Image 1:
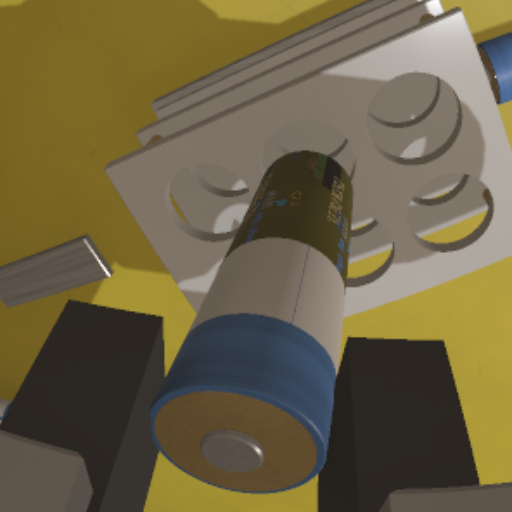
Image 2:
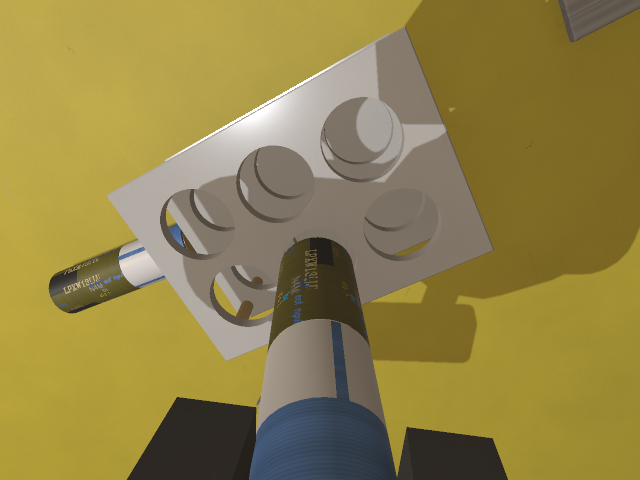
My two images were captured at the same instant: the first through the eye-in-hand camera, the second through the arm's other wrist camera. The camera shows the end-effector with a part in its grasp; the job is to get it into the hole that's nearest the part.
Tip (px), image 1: [306, 193]
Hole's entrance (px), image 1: [307, 164]
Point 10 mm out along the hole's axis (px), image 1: [305, 183]
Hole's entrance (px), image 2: [319, 263]
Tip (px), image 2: [316, 270]
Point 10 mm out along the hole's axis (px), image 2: [317, 278]
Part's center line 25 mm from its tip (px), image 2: [318, 322]
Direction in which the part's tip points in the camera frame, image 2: [-0.02, -0.41, 0.91]
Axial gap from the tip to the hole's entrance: 10.0 mm
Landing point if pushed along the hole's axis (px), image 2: [318, 255]
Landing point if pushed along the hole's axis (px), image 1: [308, 174]
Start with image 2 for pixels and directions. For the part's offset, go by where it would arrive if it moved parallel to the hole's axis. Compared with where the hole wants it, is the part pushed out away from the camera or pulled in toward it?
Pulled in
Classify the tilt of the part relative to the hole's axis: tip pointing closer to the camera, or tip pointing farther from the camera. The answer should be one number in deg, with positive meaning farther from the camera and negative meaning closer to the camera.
-2
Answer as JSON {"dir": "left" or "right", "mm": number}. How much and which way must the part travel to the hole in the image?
{"dir": "right", "mm": 0.6}
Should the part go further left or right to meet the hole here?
right
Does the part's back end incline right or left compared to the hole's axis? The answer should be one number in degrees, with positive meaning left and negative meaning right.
-4
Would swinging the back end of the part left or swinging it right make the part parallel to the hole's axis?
Left
